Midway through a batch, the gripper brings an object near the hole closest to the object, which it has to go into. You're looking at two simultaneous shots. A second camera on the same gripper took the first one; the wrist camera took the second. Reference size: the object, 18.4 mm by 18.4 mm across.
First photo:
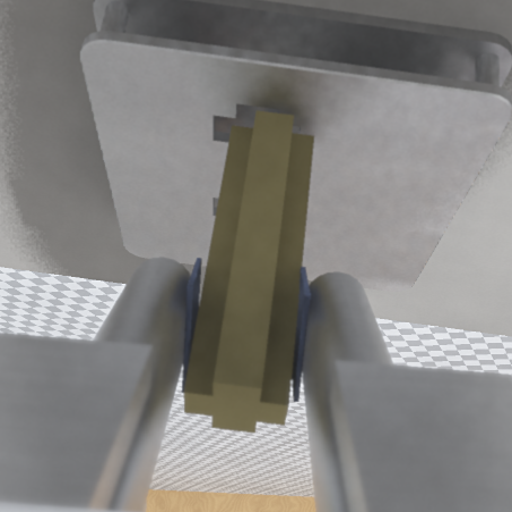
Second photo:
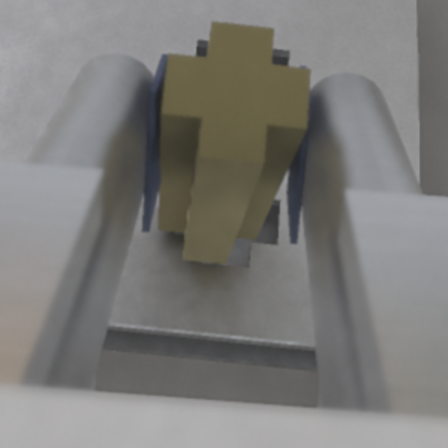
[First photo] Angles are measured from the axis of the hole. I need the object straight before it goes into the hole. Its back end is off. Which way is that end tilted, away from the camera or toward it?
Toward the camera.
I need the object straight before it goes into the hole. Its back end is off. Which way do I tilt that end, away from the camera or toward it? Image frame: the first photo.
Away from the camera.
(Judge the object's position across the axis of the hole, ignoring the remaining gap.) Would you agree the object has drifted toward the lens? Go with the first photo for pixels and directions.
Yes
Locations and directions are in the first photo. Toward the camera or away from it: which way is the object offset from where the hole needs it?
Toward
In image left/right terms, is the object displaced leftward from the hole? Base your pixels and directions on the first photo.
No
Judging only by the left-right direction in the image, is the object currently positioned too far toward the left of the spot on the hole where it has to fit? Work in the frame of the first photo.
No
